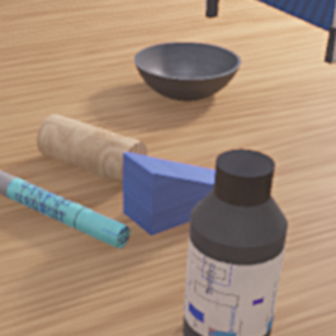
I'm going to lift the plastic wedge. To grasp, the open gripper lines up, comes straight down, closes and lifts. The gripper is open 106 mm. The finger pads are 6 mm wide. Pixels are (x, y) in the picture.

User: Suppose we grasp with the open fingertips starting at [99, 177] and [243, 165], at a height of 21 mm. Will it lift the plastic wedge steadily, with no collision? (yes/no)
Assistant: no
